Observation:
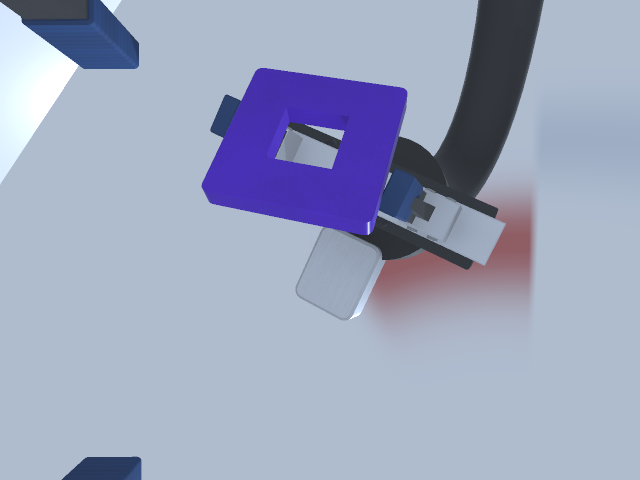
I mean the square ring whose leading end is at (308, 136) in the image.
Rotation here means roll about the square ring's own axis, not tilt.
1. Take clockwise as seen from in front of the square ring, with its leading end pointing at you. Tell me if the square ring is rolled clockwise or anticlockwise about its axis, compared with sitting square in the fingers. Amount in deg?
anticlockwise, 15°

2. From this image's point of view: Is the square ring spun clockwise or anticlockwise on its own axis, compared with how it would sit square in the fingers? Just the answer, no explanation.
anticlockwise
